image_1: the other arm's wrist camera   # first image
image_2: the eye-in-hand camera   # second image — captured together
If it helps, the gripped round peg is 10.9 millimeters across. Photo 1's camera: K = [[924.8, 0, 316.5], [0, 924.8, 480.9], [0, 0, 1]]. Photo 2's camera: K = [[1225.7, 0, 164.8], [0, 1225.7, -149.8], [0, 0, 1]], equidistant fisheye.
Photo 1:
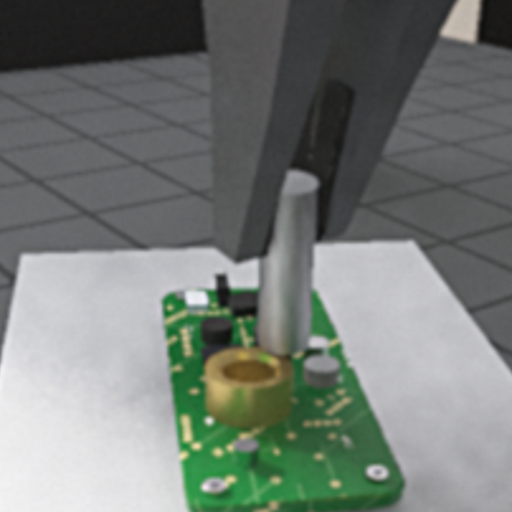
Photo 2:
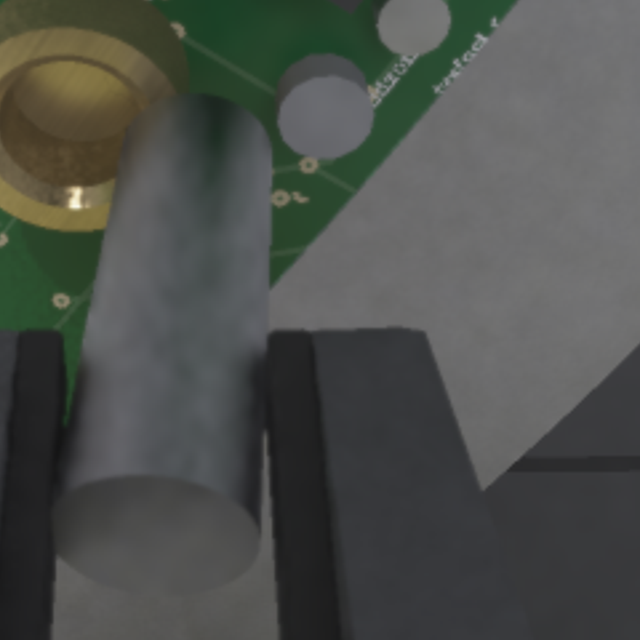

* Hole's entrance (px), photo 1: (249, 367)
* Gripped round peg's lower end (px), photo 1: (283, 341)
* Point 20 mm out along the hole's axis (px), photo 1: (248, 274)
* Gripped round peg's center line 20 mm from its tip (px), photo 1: (286, 253)
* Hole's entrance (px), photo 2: (68, 134)
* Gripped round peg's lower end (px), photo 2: (196, 155)
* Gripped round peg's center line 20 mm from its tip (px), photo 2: (175, 348)
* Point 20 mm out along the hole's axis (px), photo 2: (35, 297)
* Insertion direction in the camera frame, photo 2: [0.03, -0.30, 0.95]
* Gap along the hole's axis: 3 mm
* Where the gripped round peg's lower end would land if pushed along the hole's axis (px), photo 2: (197, 136)
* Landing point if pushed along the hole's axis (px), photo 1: (283, 352)

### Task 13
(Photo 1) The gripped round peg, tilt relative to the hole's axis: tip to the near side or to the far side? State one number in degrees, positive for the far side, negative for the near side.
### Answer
5

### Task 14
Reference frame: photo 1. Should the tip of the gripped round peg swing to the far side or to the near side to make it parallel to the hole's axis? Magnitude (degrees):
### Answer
5° to the near side

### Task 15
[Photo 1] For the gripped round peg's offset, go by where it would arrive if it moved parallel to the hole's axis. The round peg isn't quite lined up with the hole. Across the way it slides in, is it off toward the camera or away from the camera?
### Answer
away

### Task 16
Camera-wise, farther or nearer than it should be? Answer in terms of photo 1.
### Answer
Farther

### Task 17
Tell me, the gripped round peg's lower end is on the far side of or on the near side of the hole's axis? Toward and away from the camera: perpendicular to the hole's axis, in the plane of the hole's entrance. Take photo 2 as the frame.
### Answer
Near side
